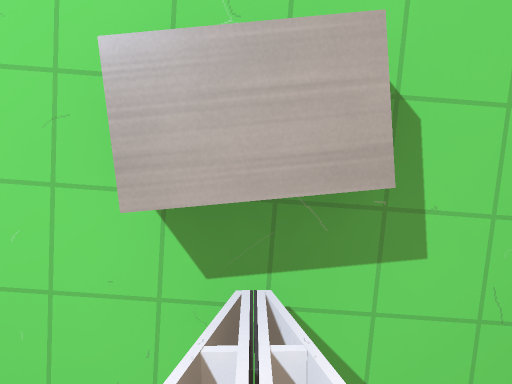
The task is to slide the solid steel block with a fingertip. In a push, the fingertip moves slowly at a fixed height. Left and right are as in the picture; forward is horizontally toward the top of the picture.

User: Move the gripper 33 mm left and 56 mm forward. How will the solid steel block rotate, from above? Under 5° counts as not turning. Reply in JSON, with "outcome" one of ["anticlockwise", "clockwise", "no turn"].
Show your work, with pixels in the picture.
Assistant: The push goes from [253, 316] to [116, 92].
In the picture, it goes mostly up.
The center of mass is at [250, 118].
The push's line passes left of the center of mass.
Pushing up, left of the center of mass, turns it clockwise.
Answer: {"outcome": "clockwise"}
